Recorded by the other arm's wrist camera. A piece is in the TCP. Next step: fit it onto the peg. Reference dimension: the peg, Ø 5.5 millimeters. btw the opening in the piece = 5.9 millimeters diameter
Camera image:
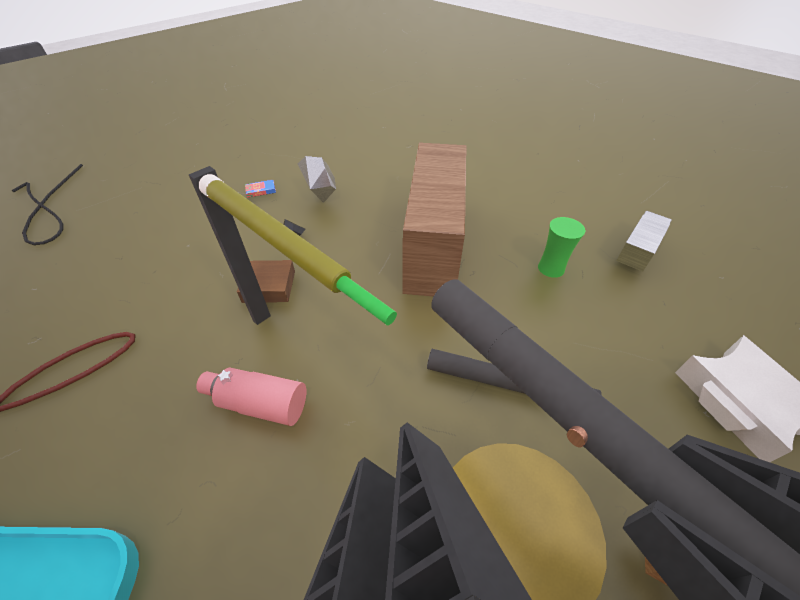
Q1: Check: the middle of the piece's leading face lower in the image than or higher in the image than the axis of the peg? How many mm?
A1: Higher, 16.4 mm
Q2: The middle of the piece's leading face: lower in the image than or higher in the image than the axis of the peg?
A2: Higher
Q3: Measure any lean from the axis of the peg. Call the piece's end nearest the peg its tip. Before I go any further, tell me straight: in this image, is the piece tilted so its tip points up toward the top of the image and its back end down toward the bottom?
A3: Yes
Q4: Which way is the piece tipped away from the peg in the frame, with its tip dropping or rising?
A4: rising
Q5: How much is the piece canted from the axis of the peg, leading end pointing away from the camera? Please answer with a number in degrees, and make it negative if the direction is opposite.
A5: 8
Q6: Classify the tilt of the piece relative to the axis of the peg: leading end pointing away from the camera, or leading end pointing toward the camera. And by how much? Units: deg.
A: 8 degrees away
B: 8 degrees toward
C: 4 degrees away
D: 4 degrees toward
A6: A
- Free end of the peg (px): (391, 318)
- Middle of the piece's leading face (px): (445, 295)
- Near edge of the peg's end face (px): (388, 316)
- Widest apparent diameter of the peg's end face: 16 px
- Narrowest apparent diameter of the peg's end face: 7 px
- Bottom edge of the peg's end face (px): (386, 325)
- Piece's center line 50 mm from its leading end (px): (579, 409)
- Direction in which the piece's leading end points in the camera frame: [-0.60, -0.57, 0.56]
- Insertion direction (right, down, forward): [-0.73, -0.51, 0.45]
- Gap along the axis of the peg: 12.0 mm
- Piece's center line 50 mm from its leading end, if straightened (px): (596, 391)
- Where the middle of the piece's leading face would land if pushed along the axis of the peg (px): (417, 277)
